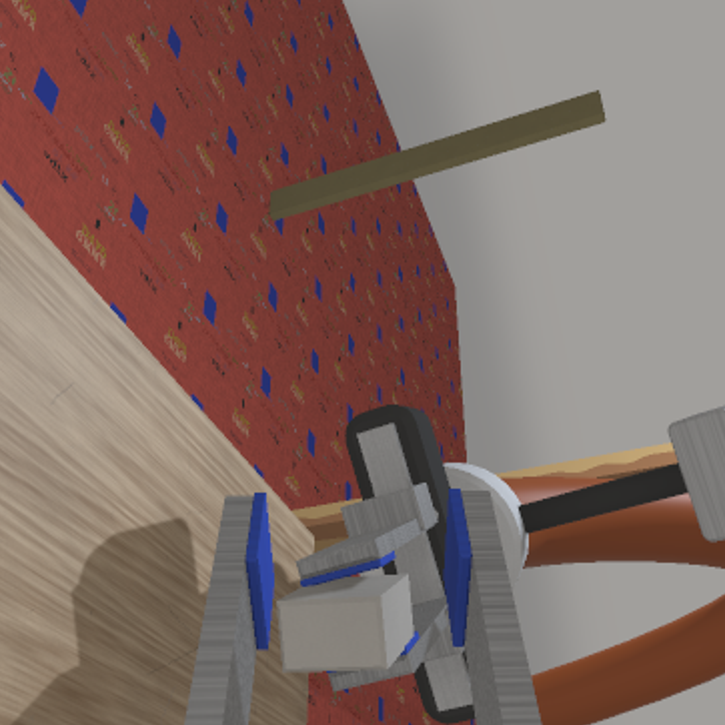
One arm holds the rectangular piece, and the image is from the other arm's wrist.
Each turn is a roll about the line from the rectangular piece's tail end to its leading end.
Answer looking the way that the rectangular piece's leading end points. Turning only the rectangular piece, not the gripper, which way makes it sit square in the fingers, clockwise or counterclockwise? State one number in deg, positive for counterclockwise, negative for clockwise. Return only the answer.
-11
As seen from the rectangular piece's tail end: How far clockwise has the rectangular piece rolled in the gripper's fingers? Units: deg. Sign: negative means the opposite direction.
-11
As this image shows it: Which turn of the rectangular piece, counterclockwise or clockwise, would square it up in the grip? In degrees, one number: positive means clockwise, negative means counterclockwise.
-11
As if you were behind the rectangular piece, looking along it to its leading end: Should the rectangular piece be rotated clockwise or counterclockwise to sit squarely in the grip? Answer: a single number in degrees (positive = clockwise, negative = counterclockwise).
+11
